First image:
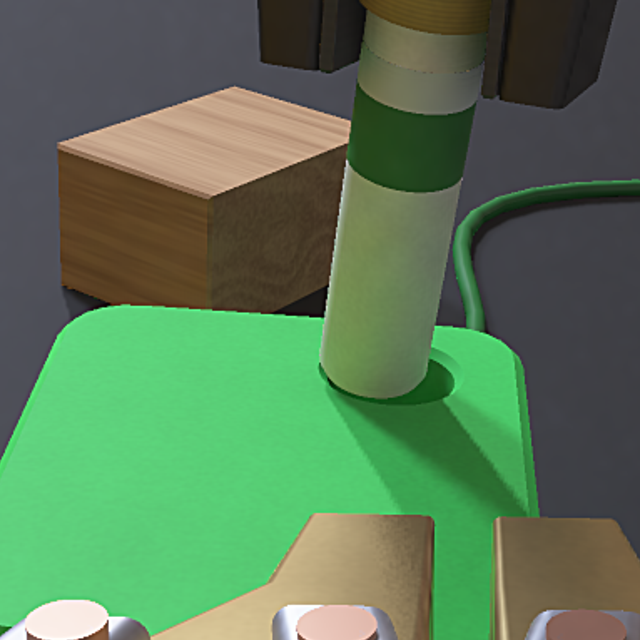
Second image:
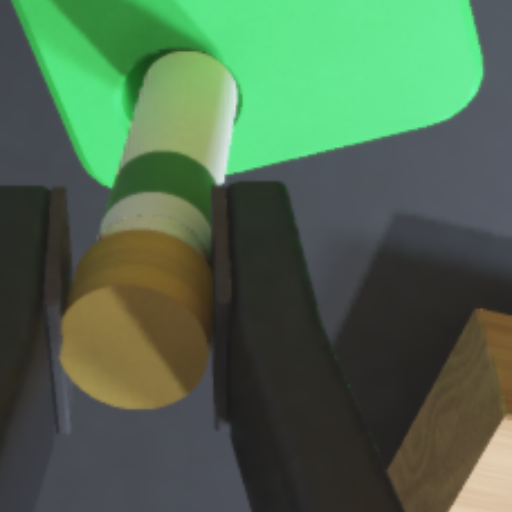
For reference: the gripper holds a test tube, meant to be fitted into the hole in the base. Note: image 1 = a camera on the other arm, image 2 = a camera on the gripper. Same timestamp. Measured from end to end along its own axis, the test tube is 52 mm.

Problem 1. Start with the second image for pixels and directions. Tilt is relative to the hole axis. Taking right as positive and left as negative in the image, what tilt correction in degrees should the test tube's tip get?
-6°
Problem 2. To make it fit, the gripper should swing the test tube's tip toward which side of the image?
Left
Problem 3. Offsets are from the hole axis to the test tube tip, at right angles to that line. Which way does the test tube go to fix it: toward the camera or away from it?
Away from the camera, 2 mm.
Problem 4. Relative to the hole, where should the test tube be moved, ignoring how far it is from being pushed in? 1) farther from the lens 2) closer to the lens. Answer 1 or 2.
1
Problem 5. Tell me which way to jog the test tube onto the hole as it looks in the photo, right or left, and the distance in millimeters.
Left, 2 millimeters
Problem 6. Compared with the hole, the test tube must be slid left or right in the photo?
Left
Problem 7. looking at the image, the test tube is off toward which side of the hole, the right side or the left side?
the right side
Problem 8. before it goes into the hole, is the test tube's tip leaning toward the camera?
no
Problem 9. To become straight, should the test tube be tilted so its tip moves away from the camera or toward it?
It should be tilted so its tip moves toward the camera.
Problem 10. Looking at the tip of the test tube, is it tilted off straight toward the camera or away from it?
Away
